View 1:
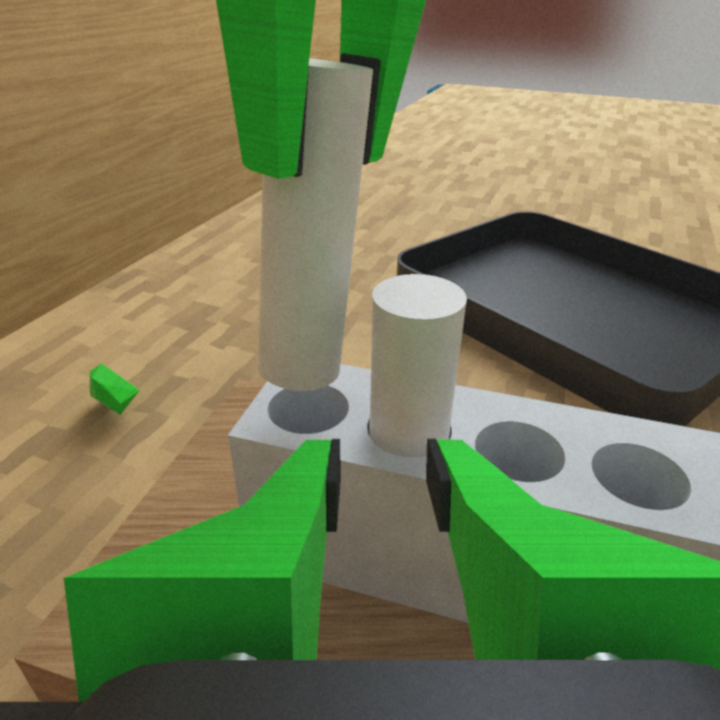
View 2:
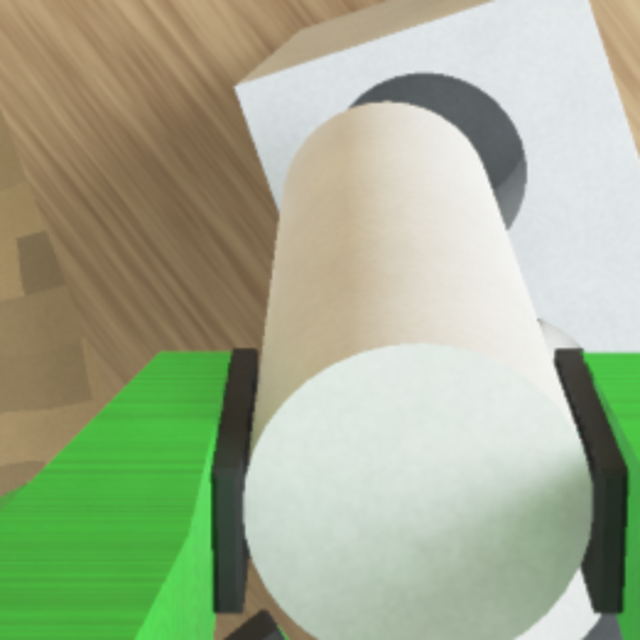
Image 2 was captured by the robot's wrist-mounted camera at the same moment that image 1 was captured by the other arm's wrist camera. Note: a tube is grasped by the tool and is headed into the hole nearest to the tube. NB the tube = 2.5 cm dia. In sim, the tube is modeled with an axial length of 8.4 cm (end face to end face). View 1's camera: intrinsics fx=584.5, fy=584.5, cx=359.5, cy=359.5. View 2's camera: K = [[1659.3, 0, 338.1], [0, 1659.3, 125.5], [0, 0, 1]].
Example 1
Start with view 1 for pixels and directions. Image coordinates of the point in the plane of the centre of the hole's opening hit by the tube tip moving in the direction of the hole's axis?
(301, 412)
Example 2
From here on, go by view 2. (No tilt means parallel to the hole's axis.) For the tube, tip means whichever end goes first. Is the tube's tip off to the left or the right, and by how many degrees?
The left, 7°
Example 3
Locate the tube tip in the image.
(385, 201)
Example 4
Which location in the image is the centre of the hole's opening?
(425, 172)
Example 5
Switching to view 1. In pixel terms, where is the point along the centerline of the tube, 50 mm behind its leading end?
(309, 208)
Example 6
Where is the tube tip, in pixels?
(298, 370)
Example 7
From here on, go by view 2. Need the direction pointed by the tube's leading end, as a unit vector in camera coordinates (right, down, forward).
[0.00, -0.22, 0.98]
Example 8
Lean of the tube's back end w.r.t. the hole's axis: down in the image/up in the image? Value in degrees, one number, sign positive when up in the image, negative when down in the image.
-2
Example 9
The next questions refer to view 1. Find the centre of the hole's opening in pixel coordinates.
(308, 406)
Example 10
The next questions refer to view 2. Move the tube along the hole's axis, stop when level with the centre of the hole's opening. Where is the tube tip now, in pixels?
(397, 173)
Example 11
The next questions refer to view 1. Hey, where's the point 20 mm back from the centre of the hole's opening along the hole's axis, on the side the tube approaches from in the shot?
(305, 355)
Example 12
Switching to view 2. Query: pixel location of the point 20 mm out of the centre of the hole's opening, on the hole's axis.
(413, 207)
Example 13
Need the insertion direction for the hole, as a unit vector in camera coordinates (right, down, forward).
[0.12, -0.18, 0.98]
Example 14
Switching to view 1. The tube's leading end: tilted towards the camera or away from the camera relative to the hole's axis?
Towards
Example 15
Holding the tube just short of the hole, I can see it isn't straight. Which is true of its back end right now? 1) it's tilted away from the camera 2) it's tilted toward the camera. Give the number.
1
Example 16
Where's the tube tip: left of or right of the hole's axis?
Left
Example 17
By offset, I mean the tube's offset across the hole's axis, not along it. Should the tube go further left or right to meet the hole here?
right
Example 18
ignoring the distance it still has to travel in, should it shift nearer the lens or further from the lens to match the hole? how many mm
further from the lens, 2.8 mm
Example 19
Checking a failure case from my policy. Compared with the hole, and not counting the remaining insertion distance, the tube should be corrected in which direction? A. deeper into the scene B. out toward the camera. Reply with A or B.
A
